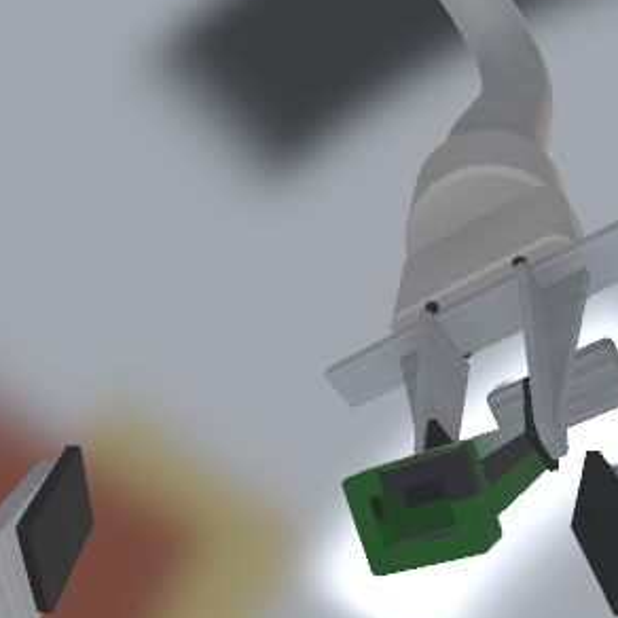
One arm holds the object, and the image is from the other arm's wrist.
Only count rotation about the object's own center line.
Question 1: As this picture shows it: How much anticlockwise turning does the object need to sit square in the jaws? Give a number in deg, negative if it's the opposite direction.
+5
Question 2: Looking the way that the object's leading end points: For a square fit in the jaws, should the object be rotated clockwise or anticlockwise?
clockwise
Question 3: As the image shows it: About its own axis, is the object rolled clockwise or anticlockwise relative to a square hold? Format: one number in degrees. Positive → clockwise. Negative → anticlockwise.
+5
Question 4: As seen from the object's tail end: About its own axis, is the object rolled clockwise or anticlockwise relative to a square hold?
anticlockwise
